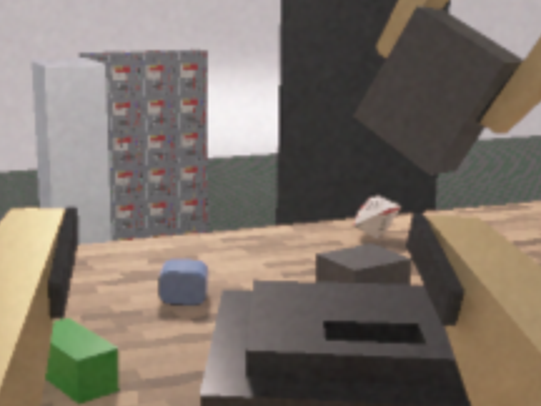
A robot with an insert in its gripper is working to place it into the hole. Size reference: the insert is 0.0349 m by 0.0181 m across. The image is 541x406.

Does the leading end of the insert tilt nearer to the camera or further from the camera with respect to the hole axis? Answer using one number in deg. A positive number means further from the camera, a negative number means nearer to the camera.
11
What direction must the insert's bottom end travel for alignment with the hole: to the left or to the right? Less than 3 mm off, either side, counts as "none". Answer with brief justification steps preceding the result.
Leading end at (404, 143), hole at (372, 331)
Gap along the axis ≈ 74.8 mm
Pushed straight in, it lands at (391, 344)
Its miss has a component of 19.6 px to the right
Scale that way ≈ 2.76 px/mm
Offset = 19.6 / 2.76 = 7.1 mm
So: left
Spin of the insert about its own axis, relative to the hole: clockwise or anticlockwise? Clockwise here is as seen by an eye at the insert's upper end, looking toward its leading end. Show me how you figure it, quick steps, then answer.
Across its leading end, its midline runs from (367, 115) to (443, 173)
Matched to the hole, that would run from (358, 122) to (449, 164)
So it's rolled about 39° clockwise
So: clockwise
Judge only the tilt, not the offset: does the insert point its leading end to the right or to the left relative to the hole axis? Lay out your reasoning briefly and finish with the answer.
Leading end at (404, 143)
30 mm back along its center line: (451, 67)
If it were straight, that would be at (409, 54)
The difference has a component of 42.4 px to the right
At about 3.18 px/mm, that's 42.4 / 3.18 = 13.3 mm
Its upper end leans asin(13.3 / 30) = 26° that way, so its leading end points to the left
So: left
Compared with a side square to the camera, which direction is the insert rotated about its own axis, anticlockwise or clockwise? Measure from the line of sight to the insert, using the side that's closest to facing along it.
clockwise
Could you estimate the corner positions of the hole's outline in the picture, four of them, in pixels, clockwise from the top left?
(322, 320), (418, 323), (427, 344), (325, 340)
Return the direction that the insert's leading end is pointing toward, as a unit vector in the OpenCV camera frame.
[-0.37, 0.78, 0.51]
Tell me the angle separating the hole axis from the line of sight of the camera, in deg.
67 deg
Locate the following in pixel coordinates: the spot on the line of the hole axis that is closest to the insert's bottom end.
(383, 138)
